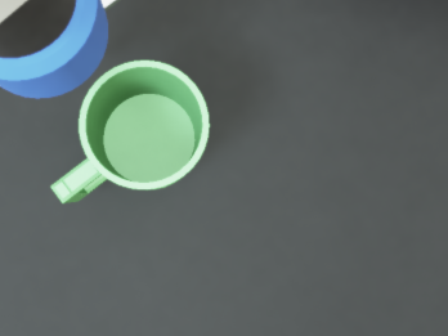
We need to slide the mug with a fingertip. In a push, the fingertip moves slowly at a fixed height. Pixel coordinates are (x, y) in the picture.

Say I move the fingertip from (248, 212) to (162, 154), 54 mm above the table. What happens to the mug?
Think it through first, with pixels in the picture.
In the picture, it goes mostly left.
The center of mass is at (139, 139).
The push's line passes through the center of mass.
Pushing left, through the center of mass, slides it with almost no turn.
Answer: It slides along with almost no turn.
